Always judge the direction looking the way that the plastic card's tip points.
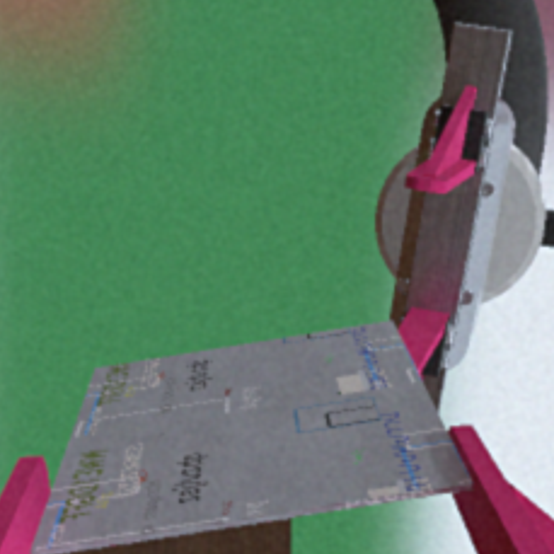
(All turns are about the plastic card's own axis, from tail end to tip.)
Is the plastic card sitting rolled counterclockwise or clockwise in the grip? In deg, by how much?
Counterclockwise, 5°
